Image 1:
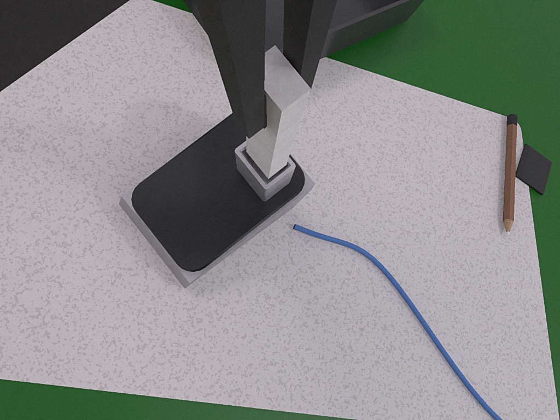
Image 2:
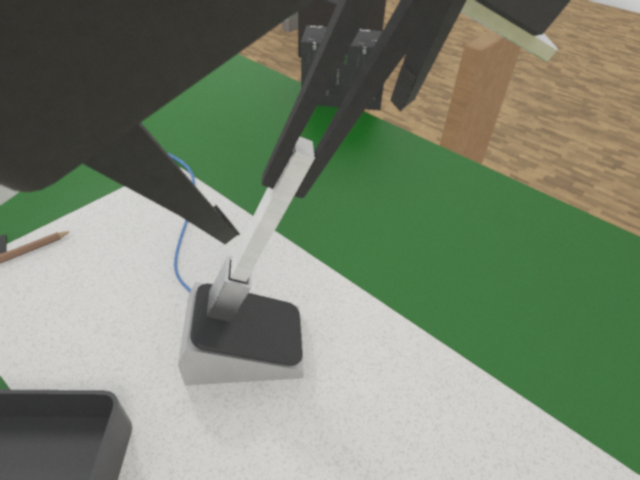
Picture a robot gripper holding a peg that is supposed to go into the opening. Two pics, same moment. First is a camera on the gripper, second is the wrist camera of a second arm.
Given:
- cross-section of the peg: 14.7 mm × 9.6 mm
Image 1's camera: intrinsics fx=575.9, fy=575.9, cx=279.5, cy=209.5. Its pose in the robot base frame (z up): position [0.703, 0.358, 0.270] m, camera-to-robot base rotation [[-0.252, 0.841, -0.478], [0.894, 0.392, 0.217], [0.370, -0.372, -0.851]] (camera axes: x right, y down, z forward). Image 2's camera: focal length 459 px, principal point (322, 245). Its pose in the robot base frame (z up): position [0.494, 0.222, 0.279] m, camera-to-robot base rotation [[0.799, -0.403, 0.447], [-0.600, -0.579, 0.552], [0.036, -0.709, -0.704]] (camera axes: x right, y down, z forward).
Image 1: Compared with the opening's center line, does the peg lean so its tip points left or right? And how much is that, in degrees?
0°
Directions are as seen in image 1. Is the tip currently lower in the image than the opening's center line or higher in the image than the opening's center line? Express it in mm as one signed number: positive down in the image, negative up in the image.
0.0
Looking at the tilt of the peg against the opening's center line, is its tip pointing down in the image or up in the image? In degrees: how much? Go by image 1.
0°
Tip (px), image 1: (266, 158)
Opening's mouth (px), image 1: (265, 158)
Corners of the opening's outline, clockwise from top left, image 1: (241, 151), (263, 134), (288, 165), (266, 182)
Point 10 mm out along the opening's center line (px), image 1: (265, 152)
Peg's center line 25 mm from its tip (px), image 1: (268, 143)
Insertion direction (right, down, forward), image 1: [-0.05, 0.13, 0.99]
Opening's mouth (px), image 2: (239, 271)
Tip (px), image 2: (238, 270)
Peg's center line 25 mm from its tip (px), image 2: (253, 242)
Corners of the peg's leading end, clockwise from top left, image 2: (231, 259), (246, 263), (246, 281), (230, 277)
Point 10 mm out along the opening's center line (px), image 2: (245, 260)
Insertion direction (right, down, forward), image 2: [-0.45, 0.66, 0.60]
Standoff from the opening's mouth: 0.2 mm
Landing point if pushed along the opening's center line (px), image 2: (238, 270)
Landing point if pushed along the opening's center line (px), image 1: (266, 158)
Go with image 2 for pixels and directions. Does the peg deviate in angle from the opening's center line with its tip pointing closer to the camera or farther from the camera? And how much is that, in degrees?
0°
